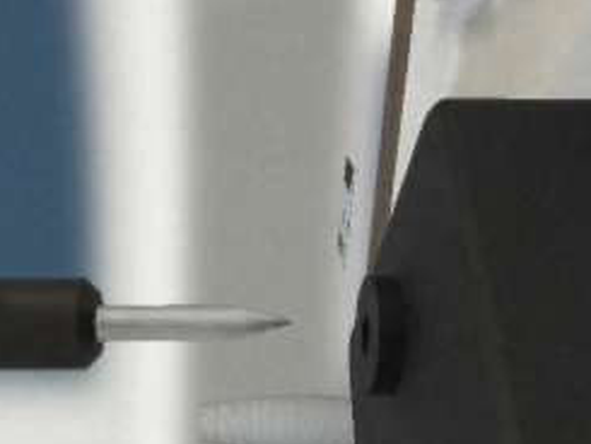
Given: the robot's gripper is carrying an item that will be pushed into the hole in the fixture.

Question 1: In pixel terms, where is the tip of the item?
(291, 322)
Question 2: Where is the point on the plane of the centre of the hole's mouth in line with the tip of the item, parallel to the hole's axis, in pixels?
(358, 323)
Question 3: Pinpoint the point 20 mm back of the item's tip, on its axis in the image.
(159, 323)
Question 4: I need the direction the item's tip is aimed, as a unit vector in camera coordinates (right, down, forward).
[1.00, -0.01, 0.01]
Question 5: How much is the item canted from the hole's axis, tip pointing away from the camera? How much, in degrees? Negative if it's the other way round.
2
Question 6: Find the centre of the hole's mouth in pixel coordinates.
(365, 335)
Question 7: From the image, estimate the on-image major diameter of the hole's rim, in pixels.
41
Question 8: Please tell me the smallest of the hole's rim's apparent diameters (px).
8
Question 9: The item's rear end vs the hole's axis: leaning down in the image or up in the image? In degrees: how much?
1° down
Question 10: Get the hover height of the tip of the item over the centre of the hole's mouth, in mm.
10.2
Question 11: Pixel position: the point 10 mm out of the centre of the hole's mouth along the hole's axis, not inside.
(295, 334)
